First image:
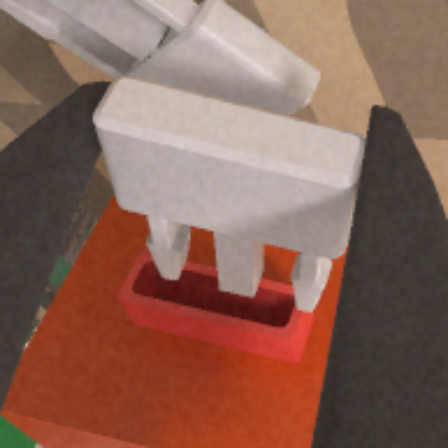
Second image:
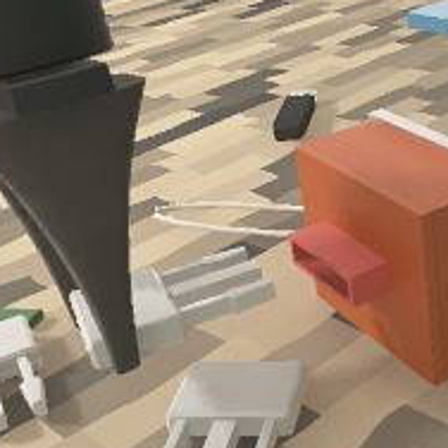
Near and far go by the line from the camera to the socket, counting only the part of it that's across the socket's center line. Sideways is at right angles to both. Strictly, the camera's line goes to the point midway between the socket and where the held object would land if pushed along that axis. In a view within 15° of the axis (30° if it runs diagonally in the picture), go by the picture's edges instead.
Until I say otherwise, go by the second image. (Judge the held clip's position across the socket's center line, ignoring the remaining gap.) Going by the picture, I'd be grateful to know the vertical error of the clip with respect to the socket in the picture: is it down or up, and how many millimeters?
Up, 6 mm
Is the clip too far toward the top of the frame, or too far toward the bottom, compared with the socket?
Too far toward the top
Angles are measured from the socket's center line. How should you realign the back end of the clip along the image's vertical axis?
Tilt it down
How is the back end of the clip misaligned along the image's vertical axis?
Tilted up
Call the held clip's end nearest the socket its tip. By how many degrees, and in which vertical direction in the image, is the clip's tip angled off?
3° down
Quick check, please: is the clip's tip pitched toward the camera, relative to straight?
Yes
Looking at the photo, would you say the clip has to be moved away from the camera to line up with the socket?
No
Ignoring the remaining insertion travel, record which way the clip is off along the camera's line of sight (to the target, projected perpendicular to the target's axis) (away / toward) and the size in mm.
Away, 6 mm
